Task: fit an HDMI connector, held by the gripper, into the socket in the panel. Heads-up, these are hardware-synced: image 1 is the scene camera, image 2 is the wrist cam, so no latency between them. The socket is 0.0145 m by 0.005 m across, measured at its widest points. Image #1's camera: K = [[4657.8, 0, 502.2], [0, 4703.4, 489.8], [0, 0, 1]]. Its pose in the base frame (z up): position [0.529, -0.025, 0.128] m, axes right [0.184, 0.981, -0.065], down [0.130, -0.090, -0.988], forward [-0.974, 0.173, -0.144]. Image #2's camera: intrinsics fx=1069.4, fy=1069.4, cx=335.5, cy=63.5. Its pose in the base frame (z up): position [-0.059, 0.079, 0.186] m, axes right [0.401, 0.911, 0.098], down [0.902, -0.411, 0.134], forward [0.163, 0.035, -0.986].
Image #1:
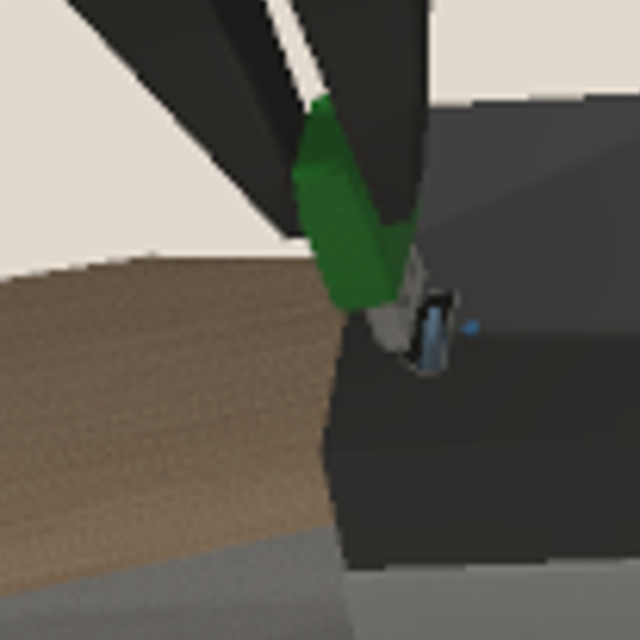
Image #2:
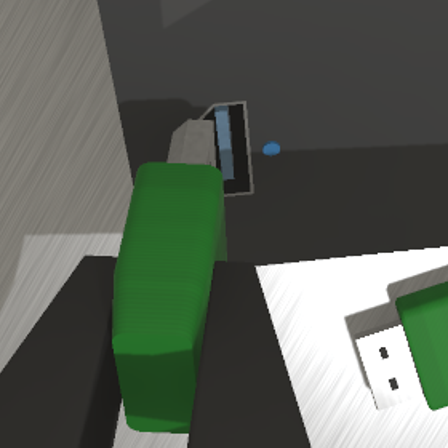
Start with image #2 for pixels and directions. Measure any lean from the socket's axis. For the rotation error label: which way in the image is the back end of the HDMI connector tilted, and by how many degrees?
Left, 9°
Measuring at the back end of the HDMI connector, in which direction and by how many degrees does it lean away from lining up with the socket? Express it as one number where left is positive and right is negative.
+9°
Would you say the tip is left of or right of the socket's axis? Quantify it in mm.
left, 3 mm
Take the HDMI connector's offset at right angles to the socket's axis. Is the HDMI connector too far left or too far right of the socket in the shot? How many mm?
Left, 3 mm
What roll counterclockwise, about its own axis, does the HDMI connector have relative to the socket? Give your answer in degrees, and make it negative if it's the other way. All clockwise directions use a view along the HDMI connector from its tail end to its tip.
-2
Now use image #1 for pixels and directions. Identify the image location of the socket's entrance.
(428, 331)
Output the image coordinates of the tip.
(400, 314)
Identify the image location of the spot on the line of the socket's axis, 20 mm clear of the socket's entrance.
(403, 204)
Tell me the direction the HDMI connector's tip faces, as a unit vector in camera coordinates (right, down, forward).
[0.28, 0.73, 0.62]
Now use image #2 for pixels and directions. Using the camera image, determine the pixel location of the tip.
(196, 162)
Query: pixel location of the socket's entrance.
(225, 151)
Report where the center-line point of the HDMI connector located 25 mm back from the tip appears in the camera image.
(163, 354)
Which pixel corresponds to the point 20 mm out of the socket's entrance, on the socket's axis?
(234, 293)
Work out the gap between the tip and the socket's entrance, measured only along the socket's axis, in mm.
2 mm
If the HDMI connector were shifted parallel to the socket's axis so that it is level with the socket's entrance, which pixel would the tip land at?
(195, 148)
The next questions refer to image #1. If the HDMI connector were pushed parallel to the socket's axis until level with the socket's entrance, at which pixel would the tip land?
(403, 328)
